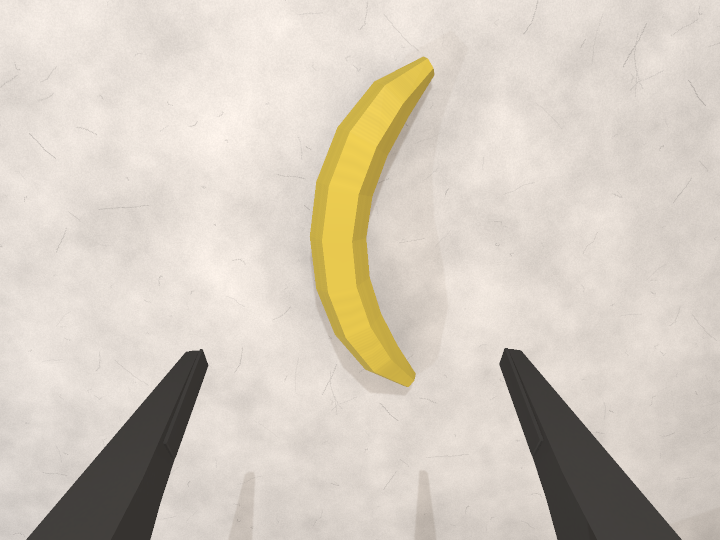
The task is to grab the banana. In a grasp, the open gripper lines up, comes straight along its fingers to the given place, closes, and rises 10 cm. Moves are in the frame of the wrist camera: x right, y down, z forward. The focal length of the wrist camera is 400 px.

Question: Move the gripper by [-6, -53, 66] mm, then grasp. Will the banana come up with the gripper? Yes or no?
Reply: No

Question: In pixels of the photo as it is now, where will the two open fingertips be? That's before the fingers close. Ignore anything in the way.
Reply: [245, 223] and [444, 223]

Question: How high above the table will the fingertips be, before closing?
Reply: 36 mm

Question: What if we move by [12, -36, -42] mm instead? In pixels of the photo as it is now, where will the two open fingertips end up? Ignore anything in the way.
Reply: [187, 242] and [611, 242]

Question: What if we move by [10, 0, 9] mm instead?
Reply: [244, 351] and [520, 350]

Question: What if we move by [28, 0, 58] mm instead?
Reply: [309, 330] and [516, 330]

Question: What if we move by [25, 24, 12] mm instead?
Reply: [286, 416] and [557, 414]

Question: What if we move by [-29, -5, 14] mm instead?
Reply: [143, 336] and [412, 335]

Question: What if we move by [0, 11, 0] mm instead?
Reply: [205, 390] and [501, 388]

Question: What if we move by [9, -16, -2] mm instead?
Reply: [230, 311] and [530, 310]

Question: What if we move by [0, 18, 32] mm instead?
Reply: [235, 382] and [475, 381]
